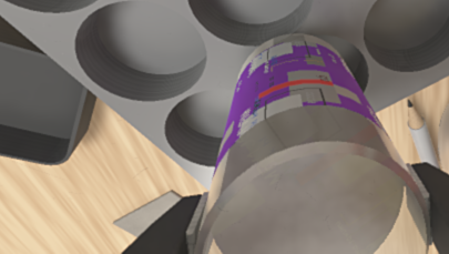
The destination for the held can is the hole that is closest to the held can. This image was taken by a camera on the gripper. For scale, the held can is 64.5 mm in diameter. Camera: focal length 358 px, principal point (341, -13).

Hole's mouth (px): (316, 80)
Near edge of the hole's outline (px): (313, 35)
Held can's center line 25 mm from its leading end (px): (297, 106)
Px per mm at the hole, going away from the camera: 1.3
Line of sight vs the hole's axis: 40°
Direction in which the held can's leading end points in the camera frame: [-0.19, -0.13, 0.97]
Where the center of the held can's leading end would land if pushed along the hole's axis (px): (294, 76)
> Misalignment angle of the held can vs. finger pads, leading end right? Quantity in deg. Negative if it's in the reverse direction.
-3
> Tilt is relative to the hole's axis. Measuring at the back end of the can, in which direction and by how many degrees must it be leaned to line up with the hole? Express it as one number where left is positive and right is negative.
+3°
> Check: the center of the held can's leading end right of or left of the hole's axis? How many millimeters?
13.3 mm left
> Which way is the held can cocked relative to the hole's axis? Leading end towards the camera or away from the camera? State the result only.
Away
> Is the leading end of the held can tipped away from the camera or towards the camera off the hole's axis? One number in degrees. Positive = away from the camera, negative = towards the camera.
17
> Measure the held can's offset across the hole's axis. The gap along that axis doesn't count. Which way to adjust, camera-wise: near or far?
Far.
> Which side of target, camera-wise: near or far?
Near.
